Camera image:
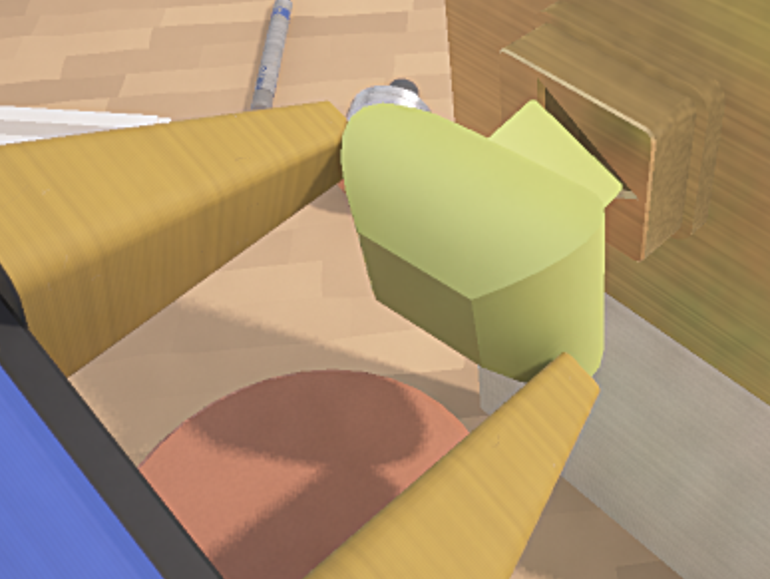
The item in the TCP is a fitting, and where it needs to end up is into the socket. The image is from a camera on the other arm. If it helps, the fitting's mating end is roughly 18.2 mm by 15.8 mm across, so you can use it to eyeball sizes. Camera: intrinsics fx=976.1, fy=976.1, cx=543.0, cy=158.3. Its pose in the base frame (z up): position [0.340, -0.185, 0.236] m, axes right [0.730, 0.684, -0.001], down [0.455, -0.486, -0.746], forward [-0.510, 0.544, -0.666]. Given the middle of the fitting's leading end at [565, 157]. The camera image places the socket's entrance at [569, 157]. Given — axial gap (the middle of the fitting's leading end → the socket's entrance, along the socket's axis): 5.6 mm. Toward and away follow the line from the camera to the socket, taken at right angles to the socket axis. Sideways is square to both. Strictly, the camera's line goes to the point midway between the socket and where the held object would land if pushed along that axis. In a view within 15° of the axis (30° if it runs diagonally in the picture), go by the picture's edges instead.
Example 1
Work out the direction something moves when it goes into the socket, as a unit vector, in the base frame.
[0.00, 1.00, 0.00]
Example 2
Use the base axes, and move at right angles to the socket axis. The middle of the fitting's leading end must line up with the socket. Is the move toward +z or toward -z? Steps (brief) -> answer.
Move toward the bottom of the picture ≈ 0.4 mm, along [0.80, 0.00, -0.60]
Move further from the camera ≈ 7.3 mm, along [-0.60, 0.00, -0.80]
z: 0.4 × -0.6 + 7.3 × -0.8 = -6.1 mm
Answer: -z
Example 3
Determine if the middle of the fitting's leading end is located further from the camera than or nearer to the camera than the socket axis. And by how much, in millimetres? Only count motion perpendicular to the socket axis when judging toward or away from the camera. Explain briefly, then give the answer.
Tip at [565, 157], socket at [569, 157]
Gap along the axis ≈ 5.6 mm
Pushed straight in, it lands at [590, 139]
Its miss has a component of 27.4 px nearer to the camera
Scale that way ≈ 3.73 px/mm
Offset = 27.4 / 3.73 = 7.3 mm
Answer: nearer, 7.3 mm
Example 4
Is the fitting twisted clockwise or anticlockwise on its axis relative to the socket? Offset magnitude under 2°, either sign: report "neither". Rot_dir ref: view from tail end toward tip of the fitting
neither
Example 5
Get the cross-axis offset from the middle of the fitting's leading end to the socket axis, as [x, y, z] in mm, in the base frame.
[-4.0, 0.0, -6.2]
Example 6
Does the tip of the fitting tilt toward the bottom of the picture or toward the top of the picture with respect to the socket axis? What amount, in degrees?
up, 7°
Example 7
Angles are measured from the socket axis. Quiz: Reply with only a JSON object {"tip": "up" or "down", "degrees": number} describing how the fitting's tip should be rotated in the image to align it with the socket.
{"tip": "down", "degrees": 7}
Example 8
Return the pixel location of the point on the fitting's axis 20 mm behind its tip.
[479, 241]
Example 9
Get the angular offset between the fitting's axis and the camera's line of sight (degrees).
55°
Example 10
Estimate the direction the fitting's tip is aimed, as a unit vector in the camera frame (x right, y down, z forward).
[0.60, -0.58, 0.56]
